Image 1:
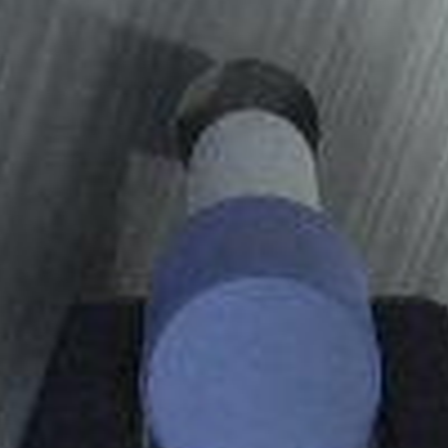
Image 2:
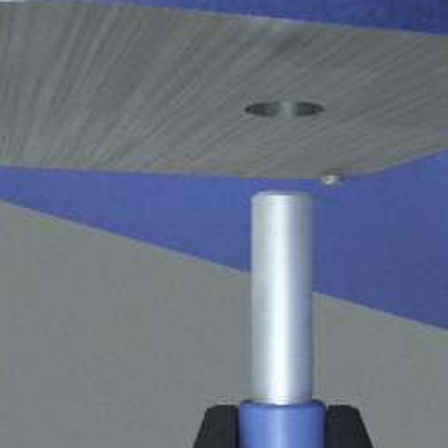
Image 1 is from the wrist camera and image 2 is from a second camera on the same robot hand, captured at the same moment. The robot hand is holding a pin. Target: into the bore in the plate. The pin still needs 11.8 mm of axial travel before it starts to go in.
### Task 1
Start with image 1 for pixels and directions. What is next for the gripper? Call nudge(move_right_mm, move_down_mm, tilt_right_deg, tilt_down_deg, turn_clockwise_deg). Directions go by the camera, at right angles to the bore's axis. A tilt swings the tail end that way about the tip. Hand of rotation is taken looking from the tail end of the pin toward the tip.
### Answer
nudge(-0.2, 0.2, 0, 0, 0)
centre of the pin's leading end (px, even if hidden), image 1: (251, 168)
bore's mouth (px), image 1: (246, 131)
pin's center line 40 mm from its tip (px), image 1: (259, 350)
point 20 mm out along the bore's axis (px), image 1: (249, 200)
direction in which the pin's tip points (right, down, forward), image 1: [0.00, -0.30, 0.96]
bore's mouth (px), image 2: (283, 109)
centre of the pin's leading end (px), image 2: (282, 193)
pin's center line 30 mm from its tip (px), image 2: (282, 399)
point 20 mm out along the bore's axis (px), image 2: (283, 250)
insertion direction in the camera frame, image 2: [0.00, -0.99, -0.10]
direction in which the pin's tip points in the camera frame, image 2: [0.00, -0.99, -0.10]
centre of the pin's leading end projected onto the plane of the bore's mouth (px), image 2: (282, 109)
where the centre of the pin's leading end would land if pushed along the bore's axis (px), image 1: (249, 129)
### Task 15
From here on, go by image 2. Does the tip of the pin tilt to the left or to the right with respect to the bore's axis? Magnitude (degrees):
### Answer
0.0°
